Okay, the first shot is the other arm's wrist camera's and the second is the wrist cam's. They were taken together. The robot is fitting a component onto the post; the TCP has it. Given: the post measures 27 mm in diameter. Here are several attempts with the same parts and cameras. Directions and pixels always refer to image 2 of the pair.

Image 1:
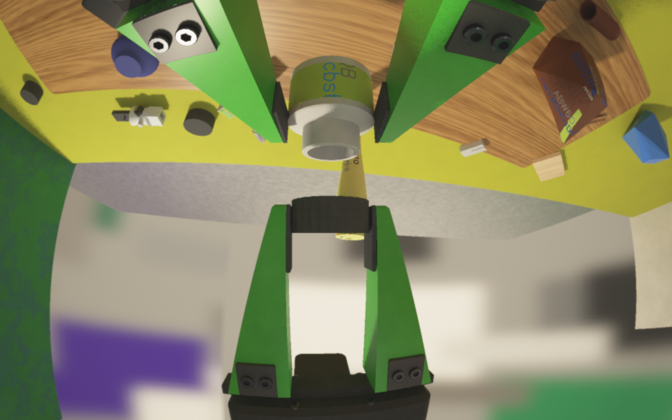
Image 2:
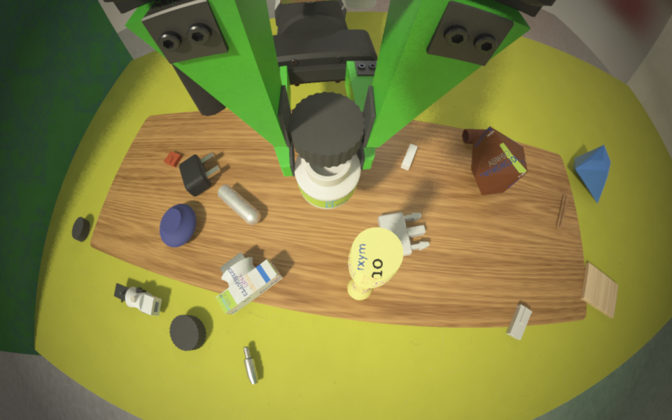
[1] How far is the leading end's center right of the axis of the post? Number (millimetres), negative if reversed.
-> -0.7
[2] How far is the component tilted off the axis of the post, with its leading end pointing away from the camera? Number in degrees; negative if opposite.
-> 0
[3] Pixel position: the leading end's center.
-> [326, 136]
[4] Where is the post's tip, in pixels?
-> [327, 158]
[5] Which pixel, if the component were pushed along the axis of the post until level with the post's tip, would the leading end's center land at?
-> [326, 154]

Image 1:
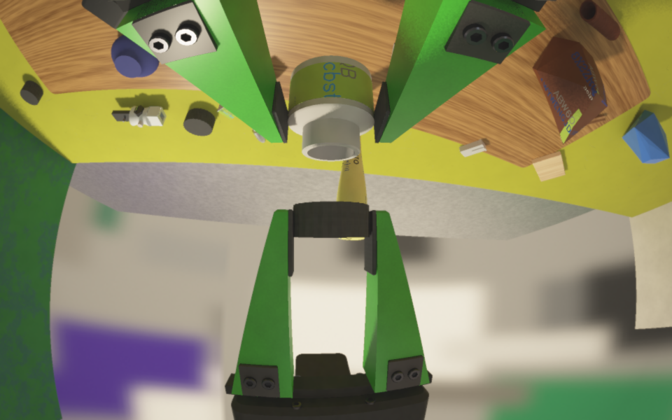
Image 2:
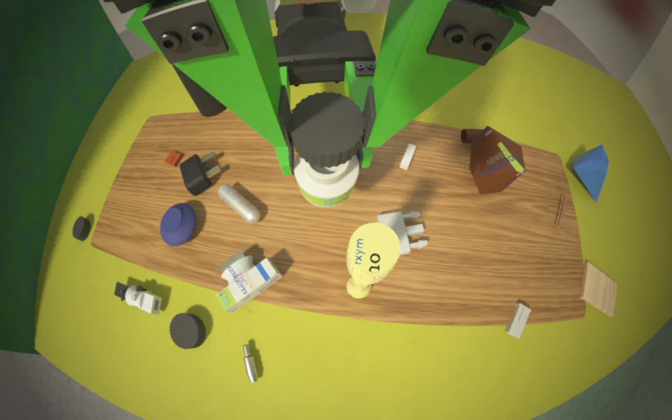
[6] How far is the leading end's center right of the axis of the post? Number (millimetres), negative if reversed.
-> 0.0
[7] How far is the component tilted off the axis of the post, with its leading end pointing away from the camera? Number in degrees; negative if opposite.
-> 0
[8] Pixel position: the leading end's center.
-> [326, 136]
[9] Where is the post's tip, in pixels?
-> [326, 156]
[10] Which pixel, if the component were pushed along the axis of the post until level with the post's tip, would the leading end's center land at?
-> [326, 156]

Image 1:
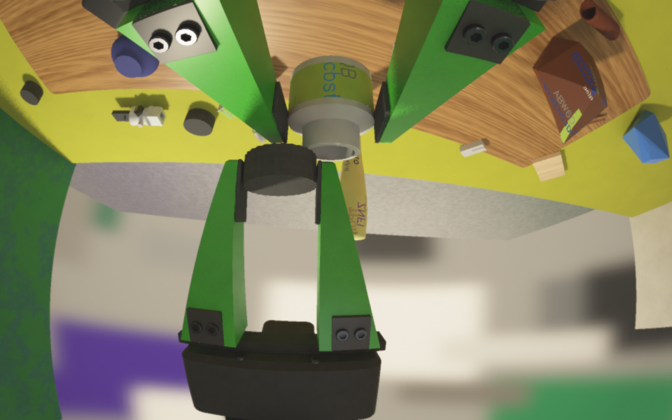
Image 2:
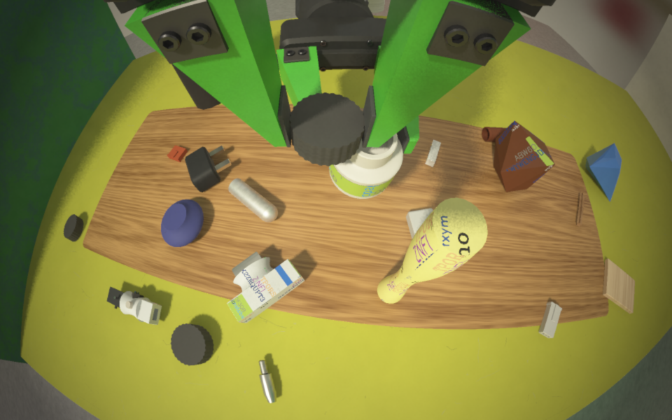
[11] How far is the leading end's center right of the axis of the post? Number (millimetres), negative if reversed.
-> -22.5
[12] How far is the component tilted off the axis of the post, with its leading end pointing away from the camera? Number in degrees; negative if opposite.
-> -6
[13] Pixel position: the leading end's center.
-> [325, 136]
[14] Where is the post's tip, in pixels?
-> [372, 135]
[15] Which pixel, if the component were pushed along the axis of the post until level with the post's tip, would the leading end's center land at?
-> [325, 138]

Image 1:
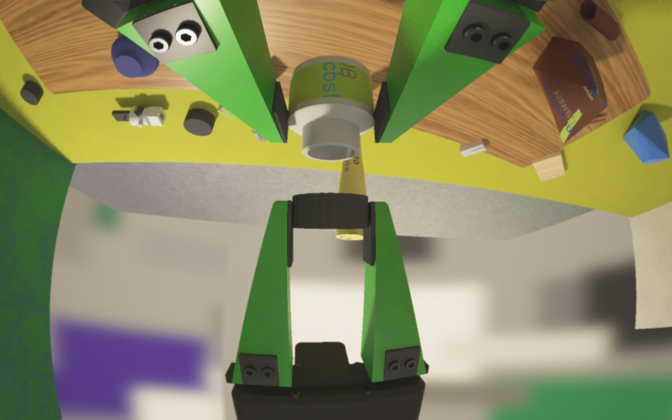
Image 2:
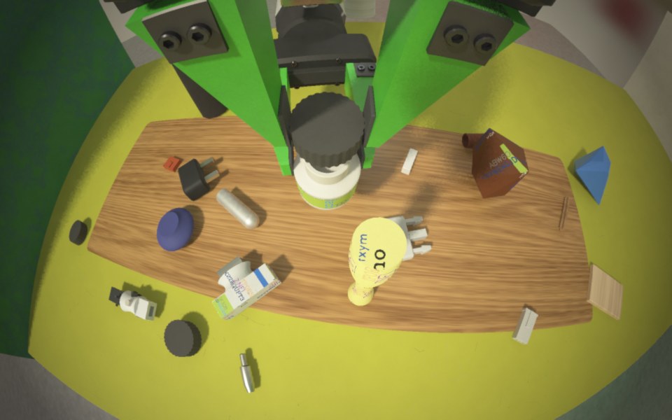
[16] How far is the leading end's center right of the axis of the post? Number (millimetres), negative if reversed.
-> -0.4
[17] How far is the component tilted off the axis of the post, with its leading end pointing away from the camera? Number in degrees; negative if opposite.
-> 3
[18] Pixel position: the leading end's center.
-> [326, 136]
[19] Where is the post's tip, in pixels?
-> [327, 155]
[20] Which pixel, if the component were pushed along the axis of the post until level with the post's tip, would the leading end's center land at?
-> [326, 155]
